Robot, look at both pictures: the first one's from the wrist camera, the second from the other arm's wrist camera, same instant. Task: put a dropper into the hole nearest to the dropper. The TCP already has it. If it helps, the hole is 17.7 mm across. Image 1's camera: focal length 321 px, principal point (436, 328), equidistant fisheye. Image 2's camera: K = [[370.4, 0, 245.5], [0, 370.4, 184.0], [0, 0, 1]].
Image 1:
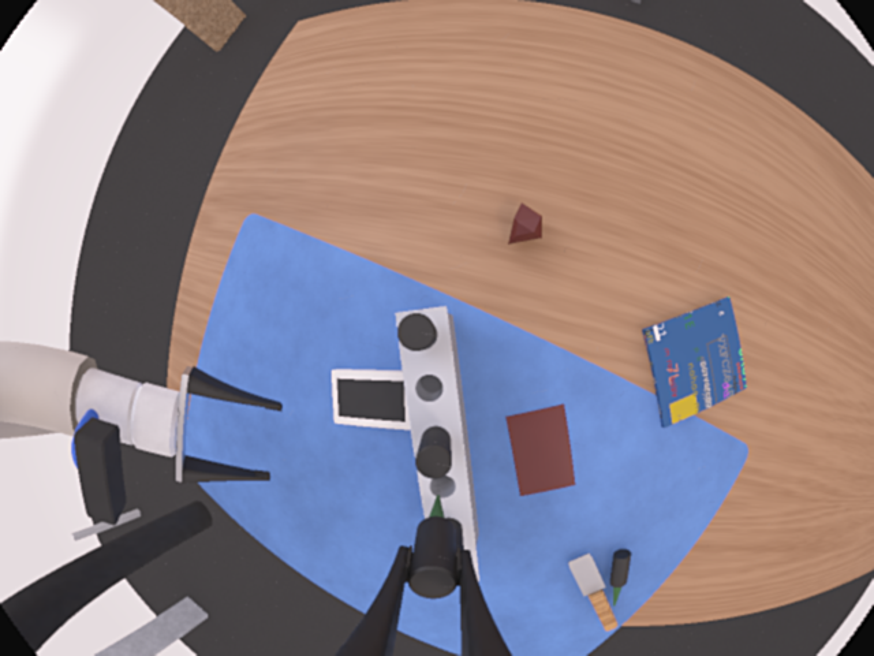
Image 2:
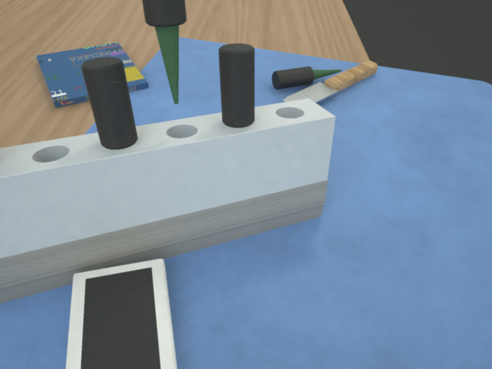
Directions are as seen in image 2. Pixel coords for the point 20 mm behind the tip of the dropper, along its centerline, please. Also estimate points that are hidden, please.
(171, 65)
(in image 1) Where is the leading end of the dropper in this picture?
(438, 496)
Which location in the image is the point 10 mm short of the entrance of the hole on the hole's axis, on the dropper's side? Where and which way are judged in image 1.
(442, 493)
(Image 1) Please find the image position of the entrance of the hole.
(442, 486)
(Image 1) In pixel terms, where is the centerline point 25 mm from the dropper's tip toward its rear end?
(436, 516)
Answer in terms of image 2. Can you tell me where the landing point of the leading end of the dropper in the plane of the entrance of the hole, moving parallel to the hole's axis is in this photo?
(180, 133)
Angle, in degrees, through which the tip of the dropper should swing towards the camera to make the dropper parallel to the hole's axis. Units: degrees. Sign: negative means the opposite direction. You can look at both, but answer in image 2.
0
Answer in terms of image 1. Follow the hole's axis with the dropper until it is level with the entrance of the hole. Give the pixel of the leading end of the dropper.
(438, 484)
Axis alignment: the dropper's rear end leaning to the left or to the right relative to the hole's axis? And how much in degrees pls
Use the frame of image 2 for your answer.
0°
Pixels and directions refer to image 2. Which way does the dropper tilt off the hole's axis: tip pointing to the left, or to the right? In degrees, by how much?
0°
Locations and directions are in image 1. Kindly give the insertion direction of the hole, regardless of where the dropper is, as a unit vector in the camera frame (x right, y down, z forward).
[0.03, 0.05, 1.00]
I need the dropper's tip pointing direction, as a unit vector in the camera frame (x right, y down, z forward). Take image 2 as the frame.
[0.01, 0.83, 0.56]
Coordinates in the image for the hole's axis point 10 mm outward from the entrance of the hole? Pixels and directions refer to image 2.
(180, 114)
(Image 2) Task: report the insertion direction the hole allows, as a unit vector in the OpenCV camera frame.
[0.01, 0.83, 0.56]
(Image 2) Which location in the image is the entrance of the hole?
(182, 131)
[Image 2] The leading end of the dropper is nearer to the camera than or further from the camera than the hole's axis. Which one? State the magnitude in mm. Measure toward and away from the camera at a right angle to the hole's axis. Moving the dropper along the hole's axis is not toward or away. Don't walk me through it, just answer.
3 mm nearer
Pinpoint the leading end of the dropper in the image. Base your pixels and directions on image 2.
(176, 103)
